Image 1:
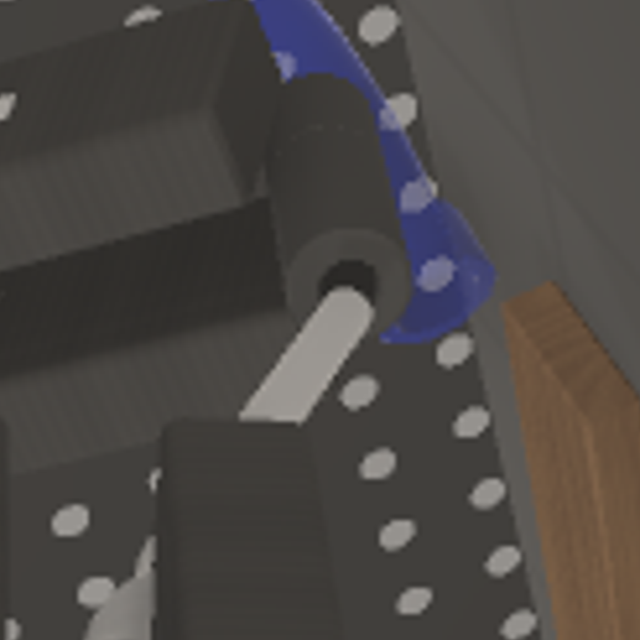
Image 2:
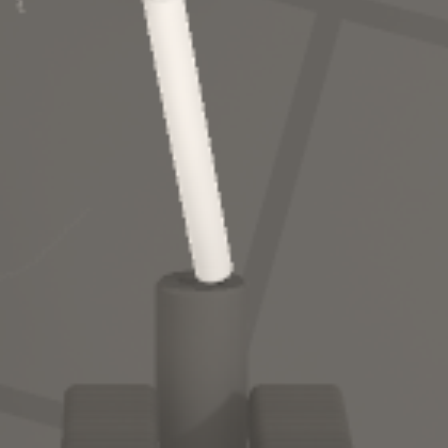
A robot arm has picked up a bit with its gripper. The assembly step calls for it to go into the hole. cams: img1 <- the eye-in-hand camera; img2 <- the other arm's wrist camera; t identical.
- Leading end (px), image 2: (214, 274)
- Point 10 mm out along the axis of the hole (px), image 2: (203, 159)
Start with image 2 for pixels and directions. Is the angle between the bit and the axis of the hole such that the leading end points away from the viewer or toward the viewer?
Away
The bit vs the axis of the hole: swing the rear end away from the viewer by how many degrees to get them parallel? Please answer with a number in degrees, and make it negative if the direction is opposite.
20
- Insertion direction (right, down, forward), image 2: [0.00, 0.97, 0.23]
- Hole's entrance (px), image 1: (349, 288)
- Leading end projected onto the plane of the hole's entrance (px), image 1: (347, 304)
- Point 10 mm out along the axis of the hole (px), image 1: (366, 368)
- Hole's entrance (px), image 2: (202, 280)
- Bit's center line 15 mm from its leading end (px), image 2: (184, 114)
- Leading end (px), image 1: (348, 309)
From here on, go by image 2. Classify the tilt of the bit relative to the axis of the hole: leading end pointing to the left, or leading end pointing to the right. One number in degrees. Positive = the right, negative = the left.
9
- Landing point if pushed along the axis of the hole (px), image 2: (214, 281)
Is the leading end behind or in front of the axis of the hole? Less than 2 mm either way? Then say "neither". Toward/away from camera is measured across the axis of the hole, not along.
neither
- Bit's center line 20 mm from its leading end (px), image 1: (245, 455)
